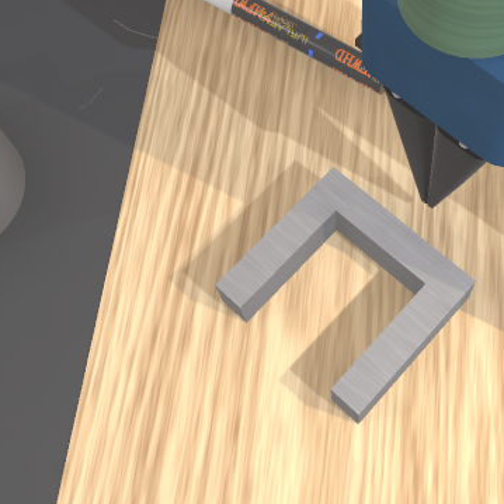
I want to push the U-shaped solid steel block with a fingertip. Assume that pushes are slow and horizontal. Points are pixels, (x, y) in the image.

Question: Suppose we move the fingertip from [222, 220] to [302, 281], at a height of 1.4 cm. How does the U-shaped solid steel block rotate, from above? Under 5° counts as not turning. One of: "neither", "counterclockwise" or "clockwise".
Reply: counterclockwise
